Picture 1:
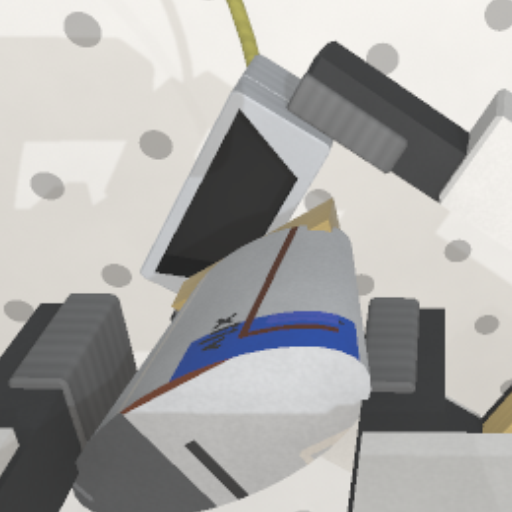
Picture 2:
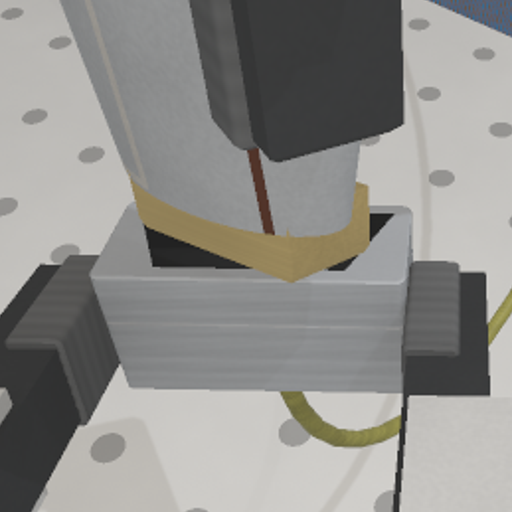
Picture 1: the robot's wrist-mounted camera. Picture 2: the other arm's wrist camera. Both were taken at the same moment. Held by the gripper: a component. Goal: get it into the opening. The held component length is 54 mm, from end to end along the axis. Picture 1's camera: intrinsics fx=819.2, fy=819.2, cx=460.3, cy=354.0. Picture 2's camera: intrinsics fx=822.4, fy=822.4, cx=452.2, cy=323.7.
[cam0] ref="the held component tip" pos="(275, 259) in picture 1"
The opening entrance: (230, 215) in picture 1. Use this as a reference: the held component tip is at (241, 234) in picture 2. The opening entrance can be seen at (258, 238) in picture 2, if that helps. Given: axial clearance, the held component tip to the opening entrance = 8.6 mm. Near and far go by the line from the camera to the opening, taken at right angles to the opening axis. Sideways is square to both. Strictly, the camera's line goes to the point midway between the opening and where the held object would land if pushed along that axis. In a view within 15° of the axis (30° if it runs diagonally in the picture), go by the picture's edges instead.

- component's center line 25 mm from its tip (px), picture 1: (252, 329)
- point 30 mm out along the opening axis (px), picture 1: (192, 294)
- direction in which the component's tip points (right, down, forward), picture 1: [-0.03, -0.56, 0.82]
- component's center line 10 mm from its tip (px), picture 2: (231, 172)
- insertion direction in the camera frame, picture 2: [-0.01, 0.75, 0.66]
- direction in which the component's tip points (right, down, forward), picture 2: [-0.04, 0.75, 0.66]
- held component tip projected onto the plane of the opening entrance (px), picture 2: (250, 283)
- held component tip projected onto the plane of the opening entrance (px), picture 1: (282, 239)
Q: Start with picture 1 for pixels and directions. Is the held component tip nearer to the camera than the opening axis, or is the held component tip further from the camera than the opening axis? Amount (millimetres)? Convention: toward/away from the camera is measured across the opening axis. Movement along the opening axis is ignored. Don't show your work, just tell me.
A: 0.4 mm further
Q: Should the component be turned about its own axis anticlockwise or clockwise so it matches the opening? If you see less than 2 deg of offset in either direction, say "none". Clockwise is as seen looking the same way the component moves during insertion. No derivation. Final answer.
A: anticlockwise
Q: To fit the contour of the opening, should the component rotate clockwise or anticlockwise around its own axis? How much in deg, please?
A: 27 deg anticlockwise
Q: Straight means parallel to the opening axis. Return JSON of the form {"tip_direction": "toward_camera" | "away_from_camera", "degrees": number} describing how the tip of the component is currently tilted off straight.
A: {"tip_direction": "away_from_camera", "degrees": 2}
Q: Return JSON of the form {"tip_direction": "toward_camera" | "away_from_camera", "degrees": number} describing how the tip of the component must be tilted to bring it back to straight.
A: {"tip_direction": "toward_camera", "degrees": 2}
